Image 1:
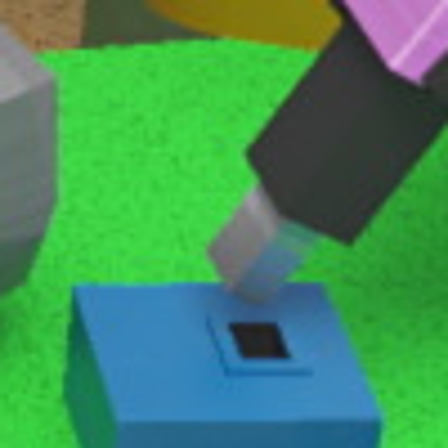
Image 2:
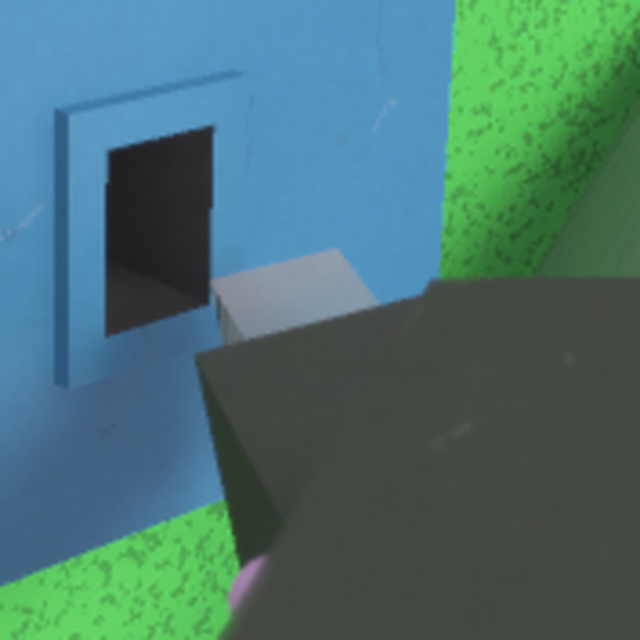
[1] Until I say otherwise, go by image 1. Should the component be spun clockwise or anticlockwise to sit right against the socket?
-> clockwise

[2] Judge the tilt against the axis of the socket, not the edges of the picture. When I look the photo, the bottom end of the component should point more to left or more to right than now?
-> right

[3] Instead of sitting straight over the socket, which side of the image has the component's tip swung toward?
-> Left

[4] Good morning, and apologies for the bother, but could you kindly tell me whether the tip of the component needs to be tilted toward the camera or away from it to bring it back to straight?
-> Away

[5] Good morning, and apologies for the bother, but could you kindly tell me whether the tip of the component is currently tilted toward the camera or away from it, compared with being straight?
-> Toward

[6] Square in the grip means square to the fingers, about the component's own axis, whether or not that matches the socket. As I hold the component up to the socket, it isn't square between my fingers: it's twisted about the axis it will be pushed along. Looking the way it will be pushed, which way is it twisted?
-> Counterclockwise

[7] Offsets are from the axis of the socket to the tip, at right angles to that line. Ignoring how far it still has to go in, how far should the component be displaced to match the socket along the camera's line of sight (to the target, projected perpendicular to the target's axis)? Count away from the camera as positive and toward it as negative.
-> -5.1 mm

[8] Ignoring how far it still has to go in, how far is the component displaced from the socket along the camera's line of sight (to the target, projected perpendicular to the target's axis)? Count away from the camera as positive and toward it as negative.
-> +5.1 mm

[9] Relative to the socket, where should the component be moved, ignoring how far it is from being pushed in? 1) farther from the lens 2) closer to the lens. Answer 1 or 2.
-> 2

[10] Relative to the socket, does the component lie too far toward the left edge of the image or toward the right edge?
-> It lies too far toward the left edge.

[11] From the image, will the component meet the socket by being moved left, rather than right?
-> No
